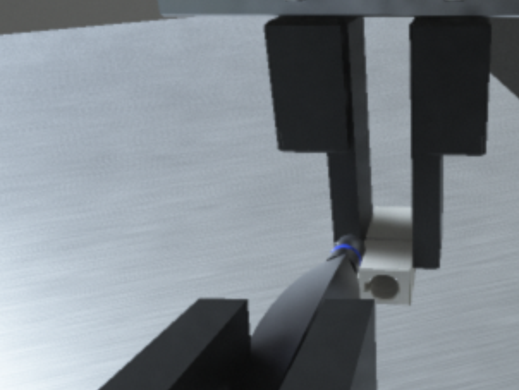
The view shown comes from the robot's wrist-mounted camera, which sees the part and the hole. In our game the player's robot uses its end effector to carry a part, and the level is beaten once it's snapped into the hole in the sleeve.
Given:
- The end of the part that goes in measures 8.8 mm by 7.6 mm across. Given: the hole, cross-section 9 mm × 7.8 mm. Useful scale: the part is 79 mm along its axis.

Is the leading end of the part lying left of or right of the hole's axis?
Left
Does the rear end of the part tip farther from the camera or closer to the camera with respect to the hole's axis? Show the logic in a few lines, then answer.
If it were straight, the part would be seen about 34° from end-on
It's seen about 20° from end-on
Its rear end leans 34 - 20 = 14° closer to the camera, so its tip points farther from the camera
Final answer: Closer
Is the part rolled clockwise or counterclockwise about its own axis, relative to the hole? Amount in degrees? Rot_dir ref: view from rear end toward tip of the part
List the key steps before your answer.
Across its tip, its midline runs from (344, 235) to (356, 262)
Matched to the hole, that would run from (350, 234) to (351, 263)
So it's rolled about 22° counterclockwise
Final answer: Counterclockwise, 22°
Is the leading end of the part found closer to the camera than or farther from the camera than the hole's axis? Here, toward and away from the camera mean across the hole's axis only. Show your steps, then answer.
Tip at (350, 248), hole at (383, 287)
Gap along the axis ≈ 1.1 mm
Pushed straight in, it lands at (351, 246)
Its miss has a component of 31.3 px closer to the camera
Scale that way ≈ 3.21 px/mm
Offset = 31.3 / 3.21 = 9.8 mm
Final answer: Closer
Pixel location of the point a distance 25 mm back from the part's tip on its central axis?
(332, 286)
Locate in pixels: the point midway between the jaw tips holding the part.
(292, 361)
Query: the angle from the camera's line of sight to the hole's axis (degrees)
37°
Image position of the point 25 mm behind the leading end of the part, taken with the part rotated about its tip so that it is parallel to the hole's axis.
(328, 312)
